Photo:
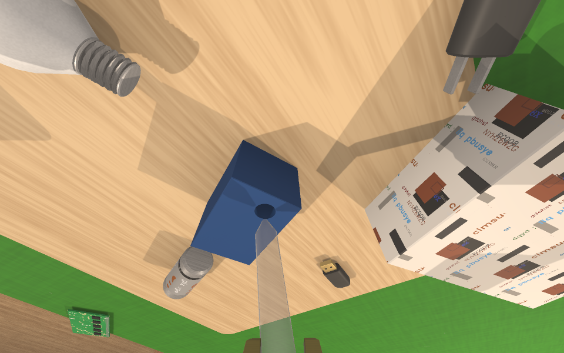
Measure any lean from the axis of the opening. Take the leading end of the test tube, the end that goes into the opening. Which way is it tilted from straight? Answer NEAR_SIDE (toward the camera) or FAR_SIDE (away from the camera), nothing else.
FAR_SIDE
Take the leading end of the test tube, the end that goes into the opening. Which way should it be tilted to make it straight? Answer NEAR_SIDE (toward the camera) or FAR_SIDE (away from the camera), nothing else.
NEAR_SIDE
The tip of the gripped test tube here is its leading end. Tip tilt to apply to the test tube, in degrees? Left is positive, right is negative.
-7°
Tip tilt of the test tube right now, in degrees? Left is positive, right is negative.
+7°
